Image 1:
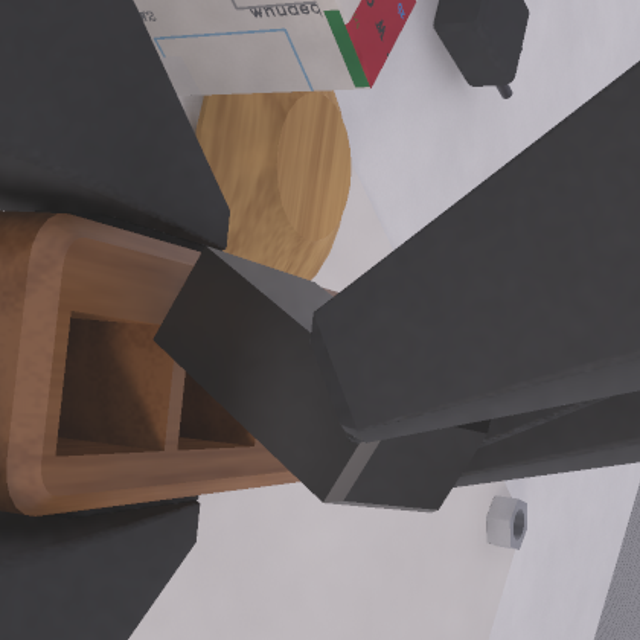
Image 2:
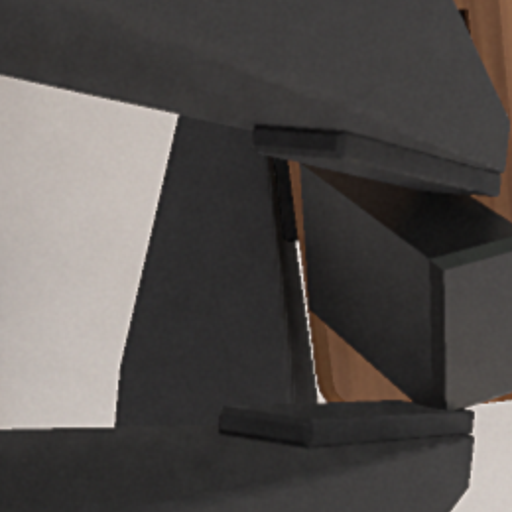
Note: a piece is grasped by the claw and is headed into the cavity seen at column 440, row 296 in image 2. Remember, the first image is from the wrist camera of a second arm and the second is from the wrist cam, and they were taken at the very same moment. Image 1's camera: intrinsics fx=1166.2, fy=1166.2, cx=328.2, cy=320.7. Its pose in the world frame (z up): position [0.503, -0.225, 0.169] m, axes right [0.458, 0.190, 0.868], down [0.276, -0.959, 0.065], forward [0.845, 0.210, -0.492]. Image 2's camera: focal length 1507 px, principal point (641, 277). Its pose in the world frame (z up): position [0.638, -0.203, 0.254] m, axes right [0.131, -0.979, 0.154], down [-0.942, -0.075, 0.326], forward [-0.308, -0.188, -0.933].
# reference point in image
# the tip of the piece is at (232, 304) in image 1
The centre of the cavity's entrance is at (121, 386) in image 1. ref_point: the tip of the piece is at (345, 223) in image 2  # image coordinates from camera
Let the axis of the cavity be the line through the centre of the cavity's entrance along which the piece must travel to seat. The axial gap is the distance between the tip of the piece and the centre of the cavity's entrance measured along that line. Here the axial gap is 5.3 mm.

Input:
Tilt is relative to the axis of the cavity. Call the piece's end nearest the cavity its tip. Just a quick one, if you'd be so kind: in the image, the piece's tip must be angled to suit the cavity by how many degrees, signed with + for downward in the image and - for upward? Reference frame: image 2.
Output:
+14.2°

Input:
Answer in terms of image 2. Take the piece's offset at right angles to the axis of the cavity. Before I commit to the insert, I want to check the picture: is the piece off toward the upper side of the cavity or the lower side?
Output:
It's off toward the upper side in the picture.

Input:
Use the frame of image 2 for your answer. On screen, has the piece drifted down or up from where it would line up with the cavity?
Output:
Up

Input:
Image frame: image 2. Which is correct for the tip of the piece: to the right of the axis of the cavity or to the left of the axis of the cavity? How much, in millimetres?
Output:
left, 9.3 mm

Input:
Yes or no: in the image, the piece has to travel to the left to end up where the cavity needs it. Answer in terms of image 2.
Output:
No

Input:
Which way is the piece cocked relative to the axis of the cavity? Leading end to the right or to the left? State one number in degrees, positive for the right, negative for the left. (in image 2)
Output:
-29.4

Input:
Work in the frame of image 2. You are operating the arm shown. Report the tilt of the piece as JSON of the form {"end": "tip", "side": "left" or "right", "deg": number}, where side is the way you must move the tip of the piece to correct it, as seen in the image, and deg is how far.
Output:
{"end": "tip", "side": "right", "deg": 29.4}

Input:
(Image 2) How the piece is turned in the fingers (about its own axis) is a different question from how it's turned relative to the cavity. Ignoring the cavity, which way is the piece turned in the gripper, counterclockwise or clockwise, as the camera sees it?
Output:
It's turned counterclockwise in the gripper.
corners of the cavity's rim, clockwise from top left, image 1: (71, 310), (177, 327), (164, 451), (55, 456)
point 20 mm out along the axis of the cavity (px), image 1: (330, 409)
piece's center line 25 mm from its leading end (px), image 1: (407, 455)
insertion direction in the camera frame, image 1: [-0.93, -0.07, 0.36]
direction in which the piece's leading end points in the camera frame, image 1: [-0.63, -0.51, 0.59]
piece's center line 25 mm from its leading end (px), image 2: (476, 324)
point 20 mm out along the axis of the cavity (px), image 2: (442, 340)
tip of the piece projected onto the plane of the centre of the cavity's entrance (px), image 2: (347, 215)
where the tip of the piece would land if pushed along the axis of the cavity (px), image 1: (183, 301)

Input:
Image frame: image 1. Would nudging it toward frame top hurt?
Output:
Yes

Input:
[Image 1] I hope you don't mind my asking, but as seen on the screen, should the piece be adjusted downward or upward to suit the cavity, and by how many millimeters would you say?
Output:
Downward, 8.4 mm

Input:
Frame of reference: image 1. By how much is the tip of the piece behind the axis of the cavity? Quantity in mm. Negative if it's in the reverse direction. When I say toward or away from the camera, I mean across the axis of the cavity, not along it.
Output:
9.8

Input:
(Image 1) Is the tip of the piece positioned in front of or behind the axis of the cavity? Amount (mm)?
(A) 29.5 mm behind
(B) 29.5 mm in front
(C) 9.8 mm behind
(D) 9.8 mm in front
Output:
C
